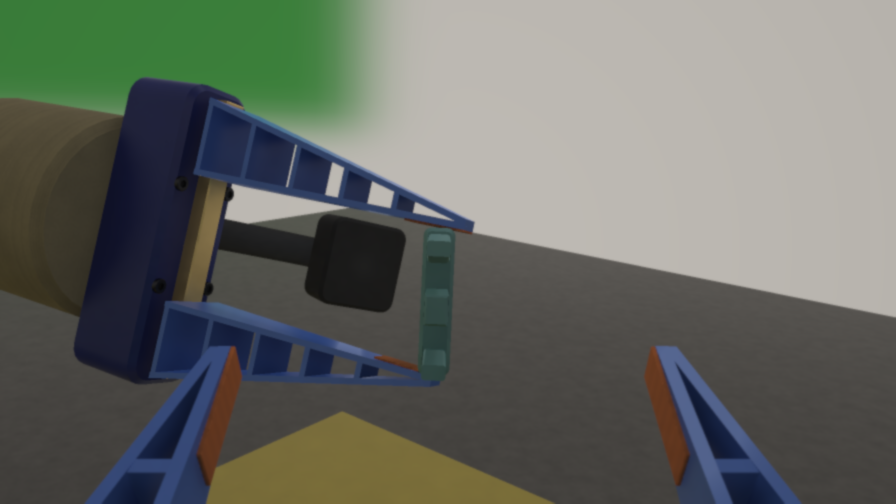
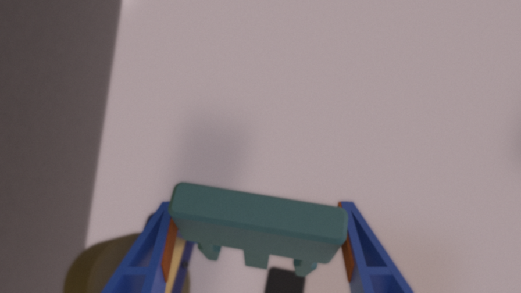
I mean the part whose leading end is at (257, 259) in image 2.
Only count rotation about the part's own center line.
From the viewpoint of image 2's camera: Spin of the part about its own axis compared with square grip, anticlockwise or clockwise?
Clockwise
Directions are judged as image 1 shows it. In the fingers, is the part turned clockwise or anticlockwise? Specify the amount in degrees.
Anticlockwise, 10°
